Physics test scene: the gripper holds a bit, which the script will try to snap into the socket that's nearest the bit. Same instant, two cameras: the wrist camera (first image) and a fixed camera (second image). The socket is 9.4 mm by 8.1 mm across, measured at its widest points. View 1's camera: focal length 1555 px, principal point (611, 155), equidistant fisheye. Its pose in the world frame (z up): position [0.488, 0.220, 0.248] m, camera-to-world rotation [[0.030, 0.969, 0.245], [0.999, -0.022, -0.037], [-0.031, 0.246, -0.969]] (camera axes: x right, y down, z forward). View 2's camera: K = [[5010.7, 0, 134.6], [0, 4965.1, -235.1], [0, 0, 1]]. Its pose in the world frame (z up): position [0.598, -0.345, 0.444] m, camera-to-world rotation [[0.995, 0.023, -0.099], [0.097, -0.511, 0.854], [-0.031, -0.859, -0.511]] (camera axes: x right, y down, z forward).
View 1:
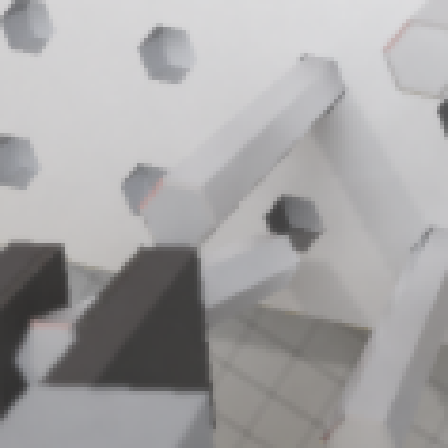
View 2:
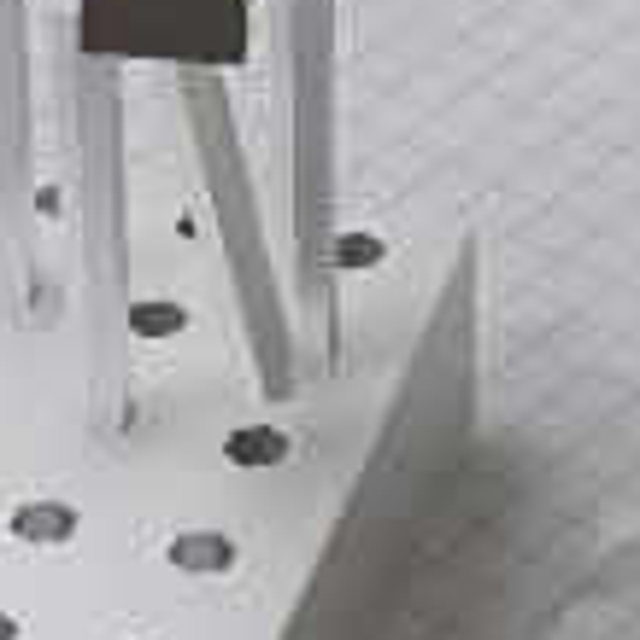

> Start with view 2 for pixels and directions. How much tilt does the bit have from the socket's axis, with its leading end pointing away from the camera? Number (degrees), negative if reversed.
0
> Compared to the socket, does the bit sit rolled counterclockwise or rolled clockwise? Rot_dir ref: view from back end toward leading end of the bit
Counterclockwise
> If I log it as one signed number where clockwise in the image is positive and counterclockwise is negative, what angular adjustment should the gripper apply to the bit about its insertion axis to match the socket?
11°
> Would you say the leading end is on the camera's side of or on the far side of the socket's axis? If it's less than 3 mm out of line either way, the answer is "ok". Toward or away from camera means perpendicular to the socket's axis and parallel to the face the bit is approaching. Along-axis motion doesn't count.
ok
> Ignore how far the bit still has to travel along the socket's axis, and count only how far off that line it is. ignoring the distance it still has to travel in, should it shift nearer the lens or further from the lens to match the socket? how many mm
further from the lens, 1.2 mm
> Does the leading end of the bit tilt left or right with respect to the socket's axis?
Right
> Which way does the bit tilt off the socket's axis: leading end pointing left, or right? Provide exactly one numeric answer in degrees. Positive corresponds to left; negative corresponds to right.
-11
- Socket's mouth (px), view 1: (293, 223)
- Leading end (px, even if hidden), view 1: (272, 260)
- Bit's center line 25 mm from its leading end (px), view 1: (218, 285)
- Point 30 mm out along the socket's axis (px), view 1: (241, 291)
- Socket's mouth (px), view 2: (255, 446)
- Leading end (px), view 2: (271, 389)
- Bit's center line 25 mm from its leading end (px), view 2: (230, 237)
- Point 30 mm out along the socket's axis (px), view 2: (251, 260)
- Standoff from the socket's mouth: 10.1 mm
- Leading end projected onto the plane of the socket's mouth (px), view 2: (272, 451)
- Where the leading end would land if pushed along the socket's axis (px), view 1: (288, 238)
